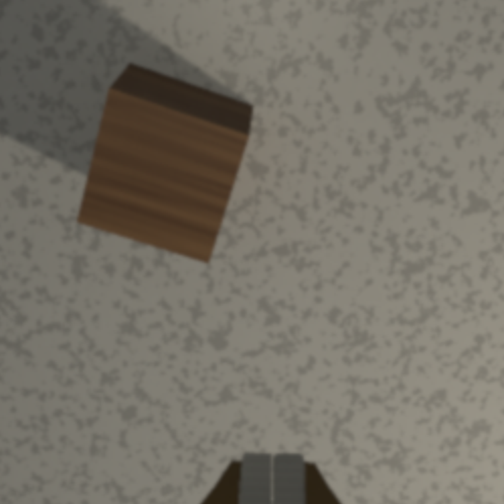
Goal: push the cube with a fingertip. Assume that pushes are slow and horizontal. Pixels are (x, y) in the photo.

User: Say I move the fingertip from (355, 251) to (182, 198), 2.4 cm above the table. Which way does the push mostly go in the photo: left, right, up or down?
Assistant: left

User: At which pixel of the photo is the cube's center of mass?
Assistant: (168, 161)

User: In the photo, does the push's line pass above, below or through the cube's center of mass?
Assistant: Below it

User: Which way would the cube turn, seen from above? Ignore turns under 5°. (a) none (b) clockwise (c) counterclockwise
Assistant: b
